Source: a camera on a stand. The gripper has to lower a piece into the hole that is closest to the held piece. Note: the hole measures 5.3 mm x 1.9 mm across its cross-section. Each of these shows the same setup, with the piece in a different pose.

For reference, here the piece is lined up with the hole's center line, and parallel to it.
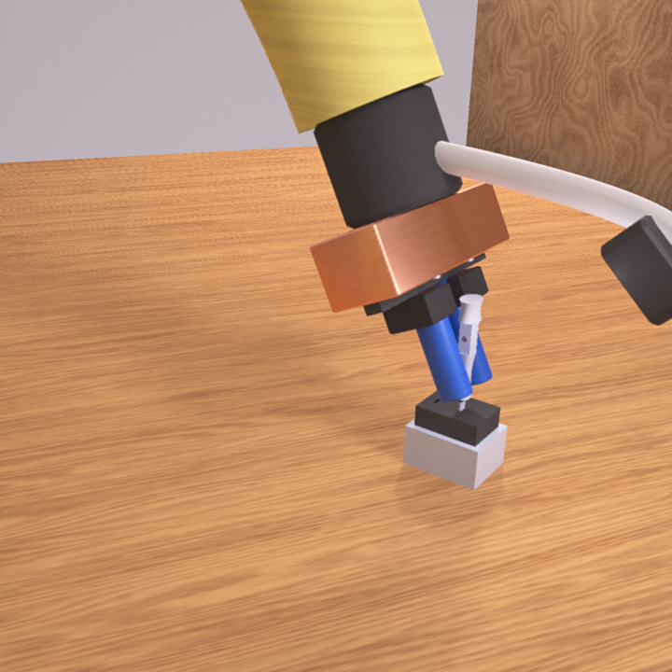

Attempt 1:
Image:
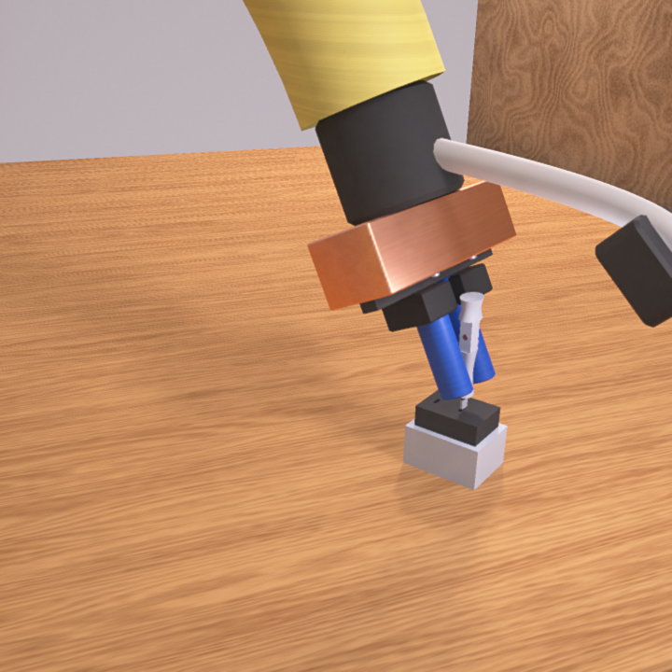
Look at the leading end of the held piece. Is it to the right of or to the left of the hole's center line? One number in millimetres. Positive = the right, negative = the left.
1.0
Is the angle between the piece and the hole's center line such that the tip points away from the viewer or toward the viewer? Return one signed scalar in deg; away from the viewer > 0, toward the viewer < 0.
1
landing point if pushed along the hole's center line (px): [463, 410]
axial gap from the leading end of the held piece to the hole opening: 1.9 mm
